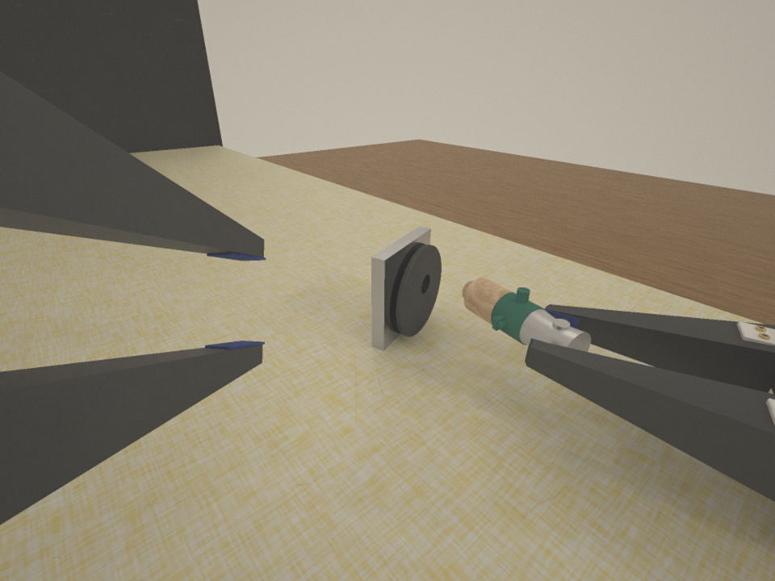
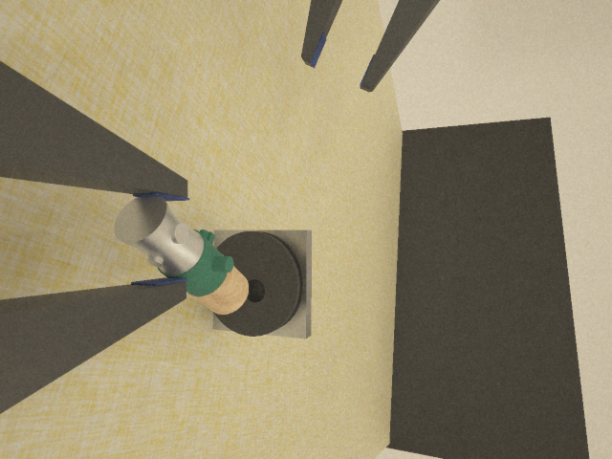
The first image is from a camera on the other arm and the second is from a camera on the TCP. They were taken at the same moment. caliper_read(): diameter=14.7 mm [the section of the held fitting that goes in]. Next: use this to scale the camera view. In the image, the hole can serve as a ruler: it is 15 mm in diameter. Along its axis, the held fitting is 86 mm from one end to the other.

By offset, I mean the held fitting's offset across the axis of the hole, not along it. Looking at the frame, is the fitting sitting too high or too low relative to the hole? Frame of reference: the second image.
Too low
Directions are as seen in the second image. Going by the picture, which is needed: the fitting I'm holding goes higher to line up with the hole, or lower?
higher
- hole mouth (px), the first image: (425, 284)
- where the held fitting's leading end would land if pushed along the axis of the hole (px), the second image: (261, 291)
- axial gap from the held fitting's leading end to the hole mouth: 34 mm
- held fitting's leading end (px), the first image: (469, 289)
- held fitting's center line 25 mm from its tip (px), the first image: (495, 304)
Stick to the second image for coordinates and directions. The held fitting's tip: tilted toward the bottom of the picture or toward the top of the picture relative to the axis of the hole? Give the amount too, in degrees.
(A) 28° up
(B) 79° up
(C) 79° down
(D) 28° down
D
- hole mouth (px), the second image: (254, 291)
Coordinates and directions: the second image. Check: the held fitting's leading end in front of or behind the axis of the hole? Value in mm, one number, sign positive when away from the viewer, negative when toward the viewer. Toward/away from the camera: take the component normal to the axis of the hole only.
-5
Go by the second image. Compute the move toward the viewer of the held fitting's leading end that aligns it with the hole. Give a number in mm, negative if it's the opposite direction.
-5
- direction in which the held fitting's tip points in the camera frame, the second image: [0.28, 0.52, 0.81]
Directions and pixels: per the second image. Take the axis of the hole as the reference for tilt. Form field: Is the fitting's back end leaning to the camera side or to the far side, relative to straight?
The back end leans 10° to the camera side.
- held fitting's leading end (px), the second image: (234, 298)
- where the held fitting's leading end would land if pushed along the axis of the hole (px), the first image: (426, 278)
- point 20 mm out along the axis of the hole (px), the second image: (238, 295)
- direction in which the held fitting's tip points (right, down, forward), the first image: [-0.51, -0.39, 0.77]
